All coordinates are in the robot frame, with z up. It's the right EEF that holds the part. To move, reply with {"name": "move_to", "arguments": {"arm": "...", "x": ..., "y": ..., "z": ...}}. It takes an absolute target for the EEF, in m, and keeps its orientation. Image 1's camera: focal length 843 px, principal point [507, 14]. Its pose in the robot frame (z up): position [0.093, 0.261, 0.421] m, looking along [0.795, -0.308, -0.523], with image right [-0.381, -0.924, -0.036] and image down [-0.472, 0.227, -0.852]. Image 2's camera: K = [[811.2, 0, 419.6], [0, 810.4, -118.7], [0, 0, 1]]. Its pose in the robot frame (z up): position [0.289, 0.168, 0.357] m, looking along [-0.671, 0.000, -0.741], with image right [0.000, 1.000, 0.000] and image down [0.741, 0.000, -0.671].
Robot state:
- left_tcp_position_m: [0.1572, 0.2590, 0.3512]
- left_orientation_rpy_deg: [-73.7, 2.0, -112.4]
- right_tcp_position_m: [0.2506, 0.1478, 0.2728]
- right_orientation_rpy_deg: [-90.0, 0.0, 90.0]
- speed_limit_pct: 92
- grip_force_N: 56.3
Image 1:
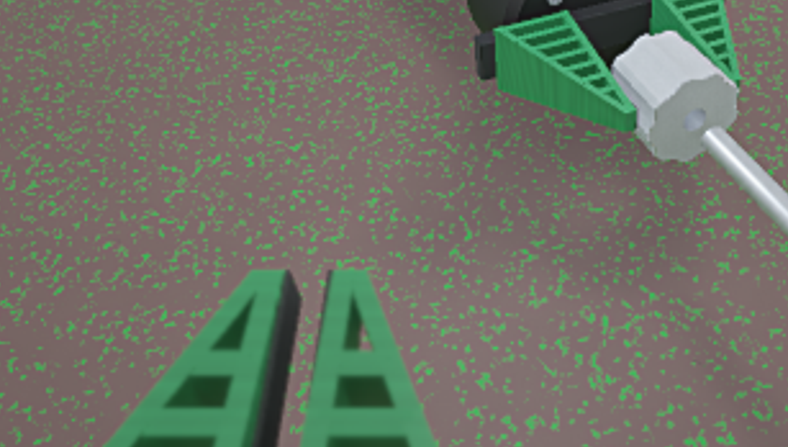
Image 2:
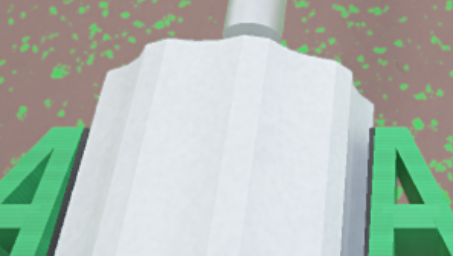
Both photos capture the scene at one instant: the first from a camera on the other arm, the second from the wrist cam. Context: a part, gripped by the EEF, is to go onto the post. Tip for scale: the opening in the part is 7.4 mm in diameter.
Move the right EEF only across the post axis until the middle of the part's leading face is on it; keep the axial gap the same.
{"name": "move_to", "arguments": {"arm": "right", "x": 0.2506, "y": 0.1478, "z": 0.2728}}

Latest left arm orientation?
[-73.7, 2.0, -112.4]

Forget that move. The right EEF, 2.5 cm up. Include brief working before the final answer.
Now at [0.2506, 0.1478, 0.2728]
Move by [0.0000, 0.0000, 0.0250]
x: 0.2506 + 0.0000 = 0.2506
y: 0.1478 + 0.0000 = 0.1478
z: 0.2728 + 0.0250 = 0.2978
=> {"name": "move_to", "arguments": {"arm": "right", "x": 0.2506, "y": 0.1478, "z": 0.2978}}
